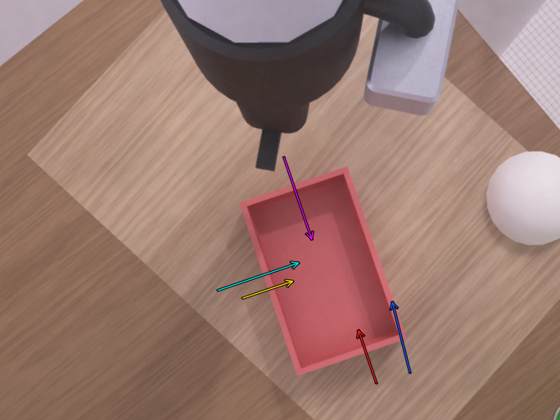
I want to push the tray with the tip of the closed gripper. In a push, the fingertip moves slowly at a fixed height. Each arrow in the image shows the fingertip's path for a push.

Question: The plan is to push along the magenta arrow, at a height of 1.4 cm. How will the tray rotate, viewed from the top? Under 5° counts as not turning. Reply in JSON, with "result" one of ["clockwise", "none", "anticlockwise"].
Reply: {"result": "none"}
